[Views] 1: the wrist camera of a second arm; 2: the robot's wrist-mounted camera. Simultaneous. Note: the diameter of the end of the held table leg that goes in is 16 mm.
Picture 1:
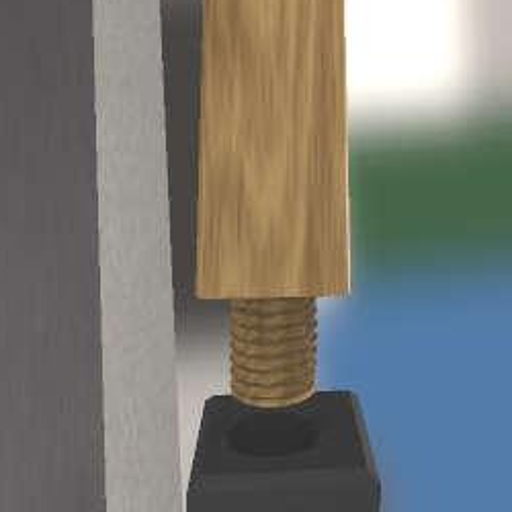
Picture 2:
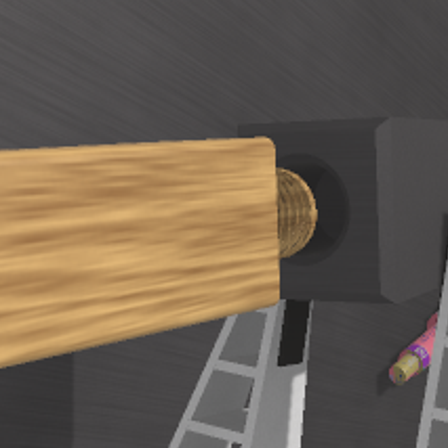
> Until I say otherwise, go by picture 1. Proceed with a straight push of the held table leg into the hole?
Yes. It's lined up and straight, so guide it straight in.
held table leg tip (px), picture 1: (273,388)
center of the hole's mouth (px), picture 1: (273,427)
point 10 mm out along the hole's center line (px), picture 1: (273,375)
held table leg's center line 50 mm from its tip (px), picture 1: (274,115)
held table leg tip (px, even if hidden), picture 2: (278,212)
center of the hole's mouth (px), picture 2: (299,209)
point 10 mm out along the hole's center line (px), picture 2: (270,213)
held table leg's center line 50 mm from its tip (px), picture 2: (73,239)
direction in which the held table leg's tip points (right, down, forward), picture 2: [0.42, -0.03, 0.91]
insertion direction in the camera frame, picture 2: [0.42, -0.03, 0.91]
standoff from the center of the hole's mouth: 7.5 mm
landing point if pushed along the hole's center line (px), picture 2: (299,209)
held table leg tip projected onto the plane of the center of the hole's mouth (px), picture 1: (273,427)
